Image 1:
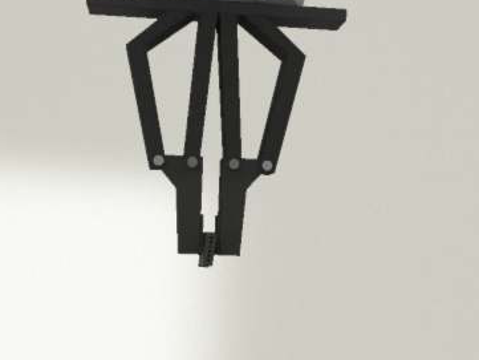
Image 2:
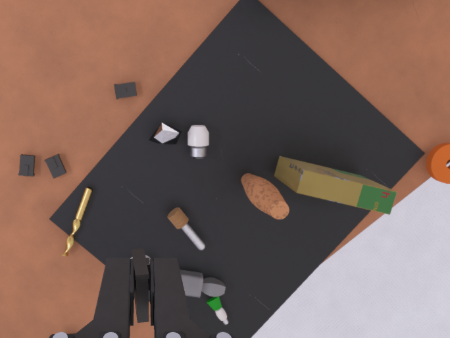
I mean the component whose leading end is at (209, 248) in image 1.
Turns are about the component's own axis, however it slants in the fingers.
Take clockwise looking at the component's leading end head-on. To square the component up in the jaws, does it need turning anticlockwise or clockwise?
anticlockwise
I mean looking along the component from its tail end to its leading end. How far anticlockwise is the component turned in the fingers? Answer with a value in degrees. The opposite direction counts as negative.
+5.9
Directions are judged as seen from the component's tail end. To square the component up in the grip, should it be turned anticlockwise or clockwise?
clockwise
